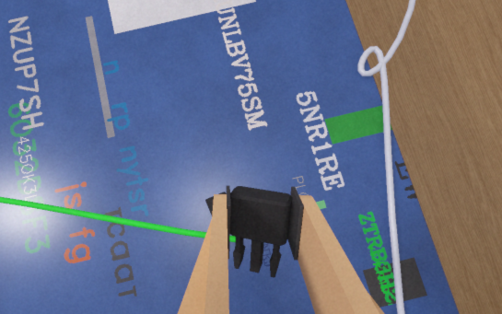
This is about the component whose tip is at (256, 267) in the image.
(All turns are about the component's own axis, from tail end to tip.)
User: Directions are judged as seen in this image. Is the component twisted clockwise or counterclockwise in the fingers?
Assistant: Clockwise

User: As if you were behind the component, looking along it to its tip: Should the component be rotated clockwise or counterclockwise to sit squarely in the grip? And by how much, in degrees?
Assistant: Counterclockwise, 19°
